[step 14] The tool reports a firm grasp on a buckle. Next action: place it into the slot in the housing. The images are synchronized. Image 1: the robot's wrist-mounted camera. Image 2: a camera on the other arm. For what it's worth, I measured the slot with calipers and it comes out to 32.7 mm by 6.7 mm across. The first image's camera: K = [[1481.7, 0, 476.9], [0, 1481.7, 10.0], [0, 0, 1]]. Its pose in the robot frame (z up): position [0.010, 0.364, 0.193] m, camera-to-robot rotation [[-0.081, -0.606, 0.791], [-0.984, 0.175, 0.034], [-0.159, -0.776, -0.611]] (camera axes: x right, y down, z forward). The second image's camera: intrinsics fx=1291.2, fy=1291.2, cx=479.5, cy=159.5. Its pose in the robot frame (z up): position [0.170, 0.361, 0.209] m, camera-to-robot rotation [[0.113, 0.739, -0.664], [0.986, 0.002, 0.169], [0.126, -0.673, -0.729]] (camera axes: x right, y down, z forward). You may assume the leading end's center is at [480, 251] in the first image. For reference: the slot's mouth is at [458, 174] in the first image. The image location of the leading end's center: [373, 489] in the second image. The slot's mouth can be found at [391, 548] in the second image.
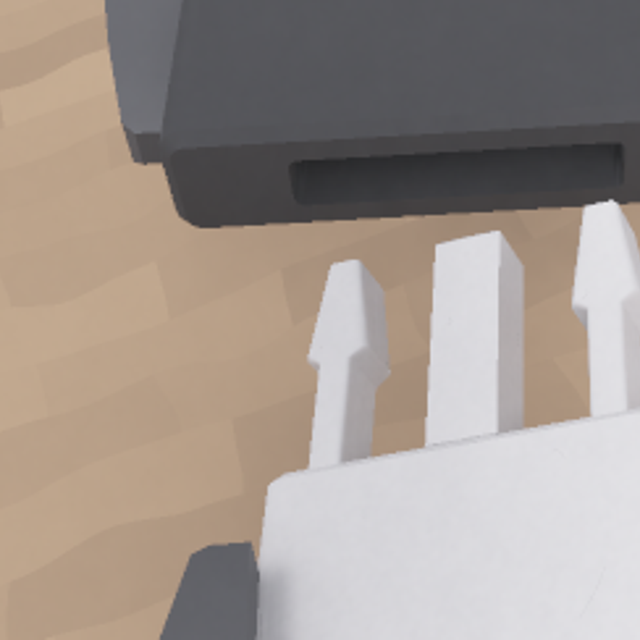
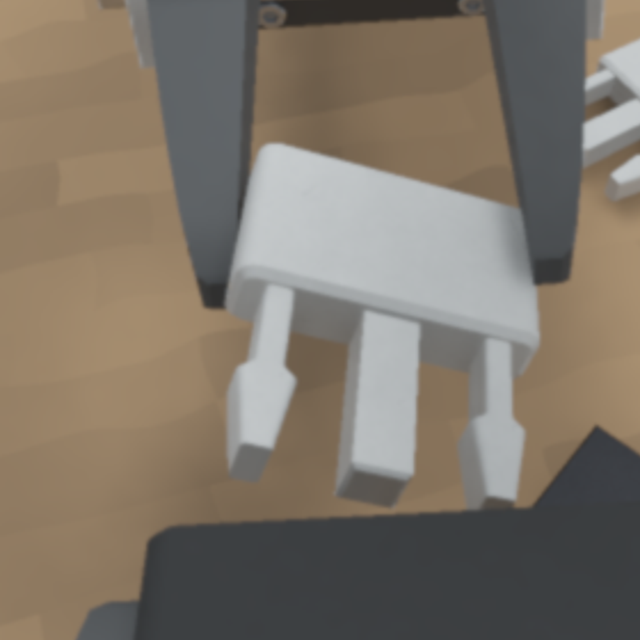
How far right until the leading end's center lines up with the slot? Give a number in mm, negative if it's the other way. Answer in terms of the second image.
1.7

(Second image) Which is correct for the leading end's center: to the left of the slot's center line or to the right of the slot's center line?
Left
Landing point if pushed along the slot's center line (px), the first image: [477, 186]
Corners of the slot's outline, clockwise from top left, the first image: [286, 161], [626, 141], [624, 187], [295, 206]
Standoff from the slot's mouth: 8.0 mm

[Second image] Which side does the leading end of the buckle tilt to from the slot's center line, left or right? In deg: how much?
3.5 deg left

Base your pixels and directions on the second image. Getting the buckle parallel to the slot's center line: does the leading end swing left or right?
Right

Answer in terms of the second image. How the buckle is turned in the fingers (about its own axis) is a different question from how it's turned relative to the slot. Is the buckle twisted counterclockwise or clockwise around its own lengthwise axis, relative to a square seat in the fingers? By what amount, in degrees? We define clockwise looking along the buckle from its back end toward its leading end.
20.8 deg counterclockwise
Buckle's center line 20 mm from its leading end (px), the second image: [383, 340]

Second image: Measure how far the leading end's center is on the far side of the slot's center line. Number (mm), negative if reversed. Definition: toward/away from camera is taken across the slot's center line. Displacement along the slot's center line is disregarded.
2.0
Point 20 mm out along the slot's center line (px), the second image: [388, 382]
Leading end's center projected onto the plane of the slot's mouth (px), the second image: [373, 560]
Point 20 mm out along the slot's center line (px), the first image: [464, 348]
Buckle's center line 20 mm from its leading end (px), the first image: [475, 445]

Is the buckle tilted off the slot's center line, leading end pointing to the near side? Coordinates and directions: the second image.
Yes

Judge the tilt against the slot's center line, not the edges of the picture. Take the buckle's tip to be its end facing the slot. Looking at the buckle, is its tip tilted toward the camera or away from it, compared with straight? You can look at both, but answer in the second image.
toward

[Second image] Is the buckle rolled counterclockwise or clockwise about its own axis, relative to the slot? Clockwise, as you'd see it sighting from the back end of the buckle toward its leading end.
Counterclockwise

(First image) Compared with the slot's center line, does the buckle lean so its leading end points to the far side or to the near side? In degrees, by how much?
2.3 deg to the near side

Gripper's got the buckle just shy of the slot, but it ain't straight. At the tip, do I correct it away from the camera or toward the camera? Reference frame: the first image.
Away
